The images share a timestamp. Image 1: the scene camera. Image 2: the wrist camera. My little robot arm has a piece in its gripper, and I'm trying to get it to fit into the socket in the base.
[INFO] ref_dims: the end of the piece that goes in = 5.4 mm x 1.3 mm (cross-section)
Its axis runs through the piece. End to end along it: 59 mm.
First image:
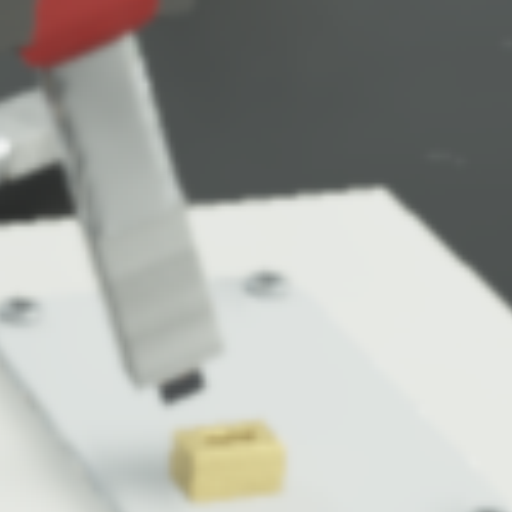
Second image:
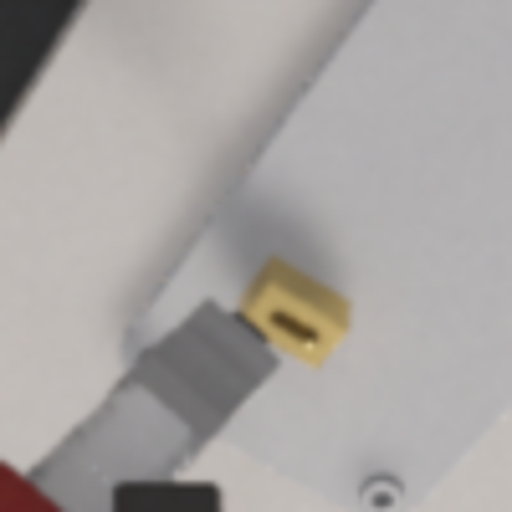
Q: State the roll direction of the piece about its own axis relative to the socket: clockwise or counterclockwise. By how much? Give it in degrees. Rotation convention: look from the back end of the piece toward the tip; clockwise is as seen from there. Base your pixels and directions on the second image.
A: Hard to tell from this view: somewhere between 20° clockwise and 9° counterclockwise. I'd look again from closer, or from another side.

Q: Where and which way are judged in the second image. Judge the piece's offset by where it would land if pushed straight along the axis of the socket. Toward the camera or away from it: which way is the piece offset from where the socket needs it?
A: Toward

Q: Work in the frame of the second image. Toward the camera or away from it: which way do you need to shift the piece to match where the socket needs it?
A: Away

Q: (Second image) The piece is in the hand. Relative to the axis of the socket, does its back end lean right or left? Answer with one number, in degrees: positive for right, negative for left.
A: -20

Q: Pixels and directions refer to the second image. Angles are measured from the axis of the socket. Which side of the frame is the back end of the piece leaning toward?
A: Left

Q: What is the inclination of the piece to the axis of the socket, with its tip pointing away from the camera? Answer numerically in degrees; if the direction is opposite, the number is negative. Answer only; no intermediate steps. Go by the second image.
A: 6

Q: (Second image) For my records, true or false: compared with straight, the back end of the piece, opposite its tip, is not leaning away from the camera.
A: True
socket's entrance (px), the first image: [229, 435]
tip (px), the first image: [184, 395]
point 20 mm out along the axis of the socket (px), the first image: [243, 270]
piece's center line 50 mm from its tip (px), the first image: [75, 21]
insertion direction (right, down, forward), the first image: [-0.04, 0.92, 0.38]
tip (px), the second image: [251, 326]
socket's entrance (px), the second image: [293, 328]
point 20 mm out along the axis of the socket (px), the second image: [285, 429]
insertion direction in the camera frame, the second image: [0.12, -0.63, 0.77]
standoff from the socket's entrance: 5.4 mm
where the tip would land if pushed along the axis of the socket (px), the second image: [253, 301]
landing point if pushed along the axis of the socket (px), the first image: [181, 439]
